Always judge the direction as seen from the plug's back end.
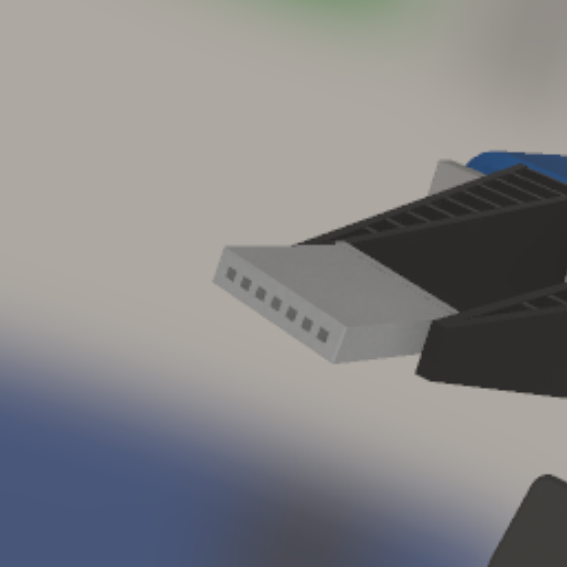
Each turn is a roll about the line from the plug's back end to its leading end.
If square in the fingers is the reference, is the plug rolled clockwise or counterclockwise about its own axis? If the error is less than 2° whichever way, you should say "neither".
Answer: Counterclockwise
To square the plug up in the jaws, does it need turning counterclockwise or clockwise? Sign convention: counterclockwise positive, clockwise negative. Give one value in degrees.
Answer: -4.2
